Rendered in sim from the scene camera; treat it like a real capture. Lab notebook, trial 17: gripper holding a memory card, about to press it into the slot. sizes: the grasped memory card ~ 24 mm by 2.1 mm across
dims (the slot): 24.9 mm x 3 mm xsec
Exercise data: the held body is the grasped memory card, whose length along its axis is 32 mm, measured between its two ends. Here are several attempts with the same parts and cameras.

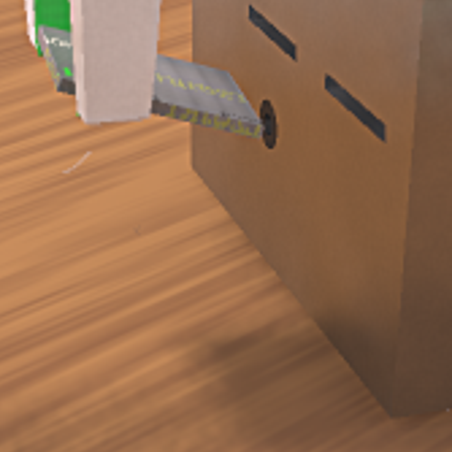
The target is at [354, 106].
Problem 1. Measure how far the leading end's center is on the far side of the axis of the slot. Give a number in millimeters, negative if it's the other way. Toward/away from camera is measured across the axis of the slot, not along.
-1
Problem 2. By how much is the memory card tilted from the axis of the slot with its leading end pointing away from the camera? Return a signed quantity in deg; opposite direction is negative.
2
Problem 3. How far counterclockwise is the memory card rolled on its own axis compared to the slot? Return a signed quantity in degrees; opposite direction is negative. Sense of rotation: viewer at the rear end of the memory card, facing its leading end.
-1
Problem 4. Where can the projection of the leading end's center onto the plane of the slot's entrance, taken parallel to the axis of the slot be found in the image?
[354, 92]
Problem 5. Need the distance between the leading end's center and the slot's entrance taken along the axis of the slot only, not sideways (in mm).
19 mm

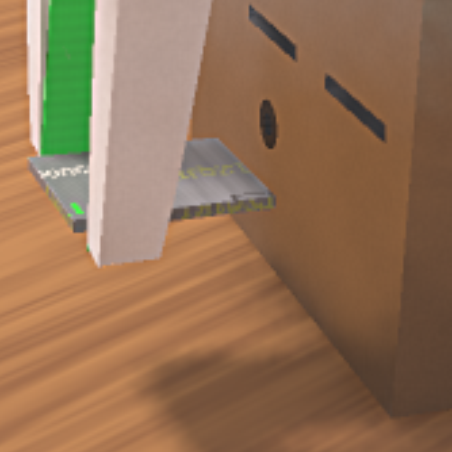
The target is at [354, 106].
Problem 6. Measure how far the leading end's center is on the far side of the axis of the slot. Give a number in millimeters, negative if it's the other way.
2
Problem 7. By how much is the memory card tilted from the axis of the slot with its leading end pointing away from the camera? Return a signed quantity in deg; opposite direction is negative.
4
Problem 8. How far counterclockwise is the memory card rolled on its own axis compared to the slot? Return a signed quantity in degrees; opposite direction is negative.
-1
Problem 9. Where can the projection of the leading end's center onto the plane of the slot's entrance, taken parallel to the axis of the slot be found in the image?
[356, 158]
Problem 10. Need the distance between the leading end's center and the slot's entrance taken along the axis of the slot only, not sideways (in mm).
19 mm

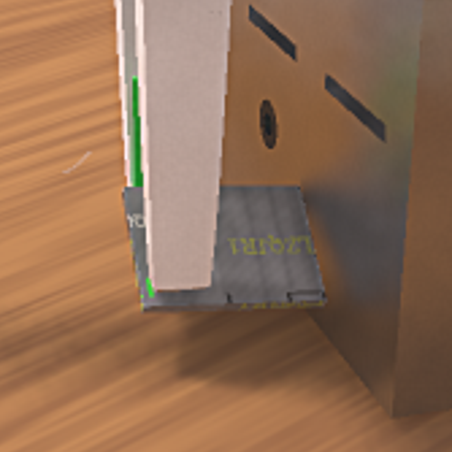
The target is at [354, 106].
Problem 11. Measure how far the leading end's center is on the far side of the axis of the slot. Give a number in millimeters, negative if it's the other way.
23
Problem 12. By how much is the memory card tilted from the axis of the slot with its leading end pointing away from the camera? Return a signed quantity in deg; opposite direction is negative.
-1
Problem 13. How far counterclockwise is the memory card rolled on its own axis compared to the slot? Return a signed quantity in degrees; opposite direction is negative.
-31
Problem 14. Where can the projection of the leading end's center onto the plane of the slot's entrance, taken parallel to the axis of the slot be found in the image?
[318, 243]
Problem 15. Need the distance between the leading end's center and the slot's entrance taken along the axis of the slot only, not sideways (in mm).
1 mm

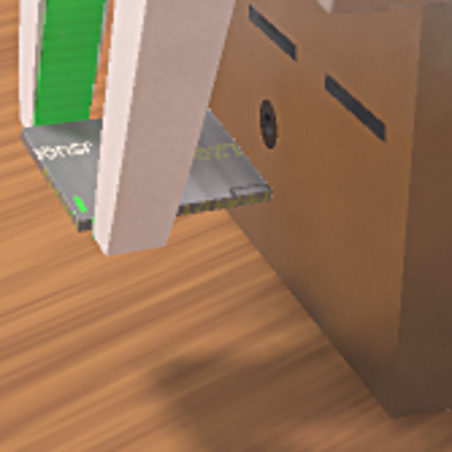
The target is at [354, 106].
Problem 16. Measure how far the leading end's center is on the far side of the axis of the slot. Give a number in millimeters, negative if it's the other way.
3
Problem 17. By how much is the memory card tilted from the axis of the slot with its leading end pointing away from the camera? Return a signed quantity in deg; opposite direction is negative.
9
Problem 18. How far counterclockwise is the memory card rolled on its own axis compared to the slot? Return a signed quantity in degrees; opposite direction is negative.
-14
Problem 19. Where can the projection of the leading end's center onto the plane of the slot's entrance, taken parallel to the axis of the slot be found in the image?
[351, 138]
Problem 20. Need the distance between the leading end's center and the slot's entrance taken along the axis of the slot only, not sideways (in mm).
19 mm

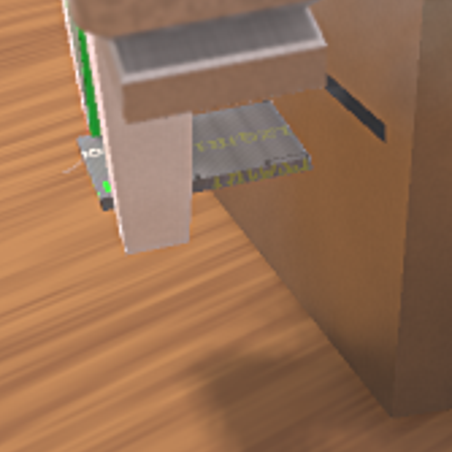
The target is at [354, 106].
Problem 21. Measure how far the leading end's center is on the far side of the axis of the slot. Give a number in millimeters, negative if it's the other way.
-4
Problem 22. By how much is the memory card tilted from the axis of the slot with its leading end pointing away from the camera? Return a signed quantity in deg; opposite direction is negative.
-8
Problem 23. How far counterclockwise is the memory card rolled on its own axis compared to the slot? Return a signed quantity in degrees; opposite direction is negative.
1
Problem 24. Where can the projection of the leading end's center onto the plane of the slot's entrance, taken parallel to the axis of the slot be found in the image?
[366, 125]
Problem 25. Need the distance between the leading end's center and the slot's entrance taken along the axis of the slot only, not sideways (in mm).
13 mm

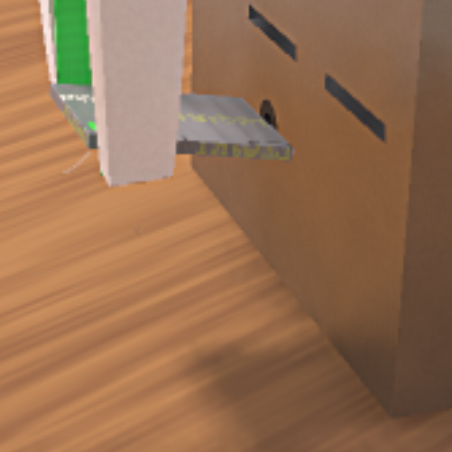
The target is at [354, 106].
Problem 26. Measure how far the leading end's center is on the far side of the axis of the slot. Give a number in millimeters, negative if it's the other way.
-2
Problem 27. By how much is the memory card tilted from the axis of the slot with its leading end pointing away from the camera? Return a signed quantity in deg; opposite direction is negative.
4
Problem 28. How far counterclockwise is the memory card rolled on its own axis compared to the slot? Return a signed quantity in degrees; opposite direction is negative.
2
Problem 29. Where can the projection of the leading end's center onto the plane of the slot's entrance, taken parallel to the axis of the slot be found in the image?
[359, 117]
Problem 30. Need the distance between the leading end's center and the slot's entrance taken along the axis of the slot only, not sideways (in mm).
16 mm

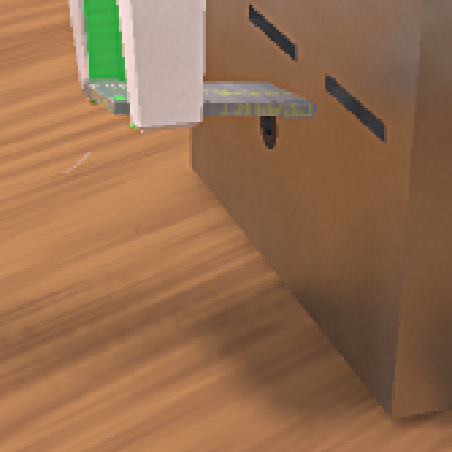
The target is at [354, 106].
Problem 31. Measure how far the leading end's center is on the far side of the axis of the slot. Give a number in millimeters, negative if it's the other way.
5
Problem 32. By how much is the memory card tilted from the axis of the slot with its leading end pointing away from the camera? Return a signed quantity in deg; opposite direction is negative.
-1
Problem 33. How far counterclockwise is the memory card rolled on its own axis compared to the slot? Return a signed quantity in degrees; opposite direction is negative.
12
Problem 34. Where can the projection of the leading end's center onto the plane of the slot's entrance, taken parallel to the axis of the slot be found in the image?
[341, 94]
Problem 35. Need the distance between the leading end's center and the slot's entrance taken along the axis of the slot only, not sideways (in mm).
9 mm

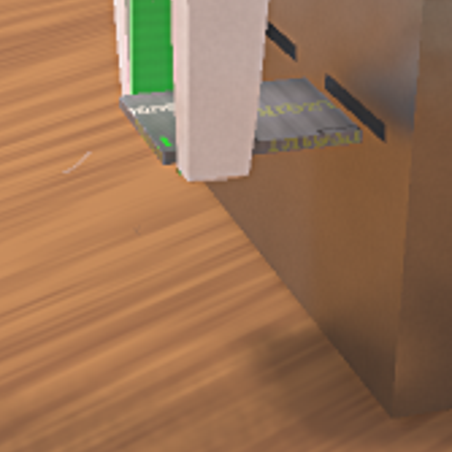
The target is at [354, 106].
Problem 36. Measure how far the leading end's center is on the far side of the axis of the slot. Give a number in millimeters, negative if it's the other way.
0
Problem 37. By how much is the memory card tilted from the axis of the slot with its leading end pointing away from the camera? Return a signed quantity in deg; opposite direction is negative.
0
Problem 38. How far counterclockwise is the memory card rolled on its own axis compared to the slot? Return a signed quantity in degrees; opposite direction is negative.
0
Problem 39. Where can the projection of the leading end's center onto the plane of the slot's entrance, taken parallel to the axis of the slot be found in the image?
[354, 106]
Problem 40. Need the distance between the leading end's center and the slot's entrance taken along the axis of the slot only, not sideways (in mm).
4 mm
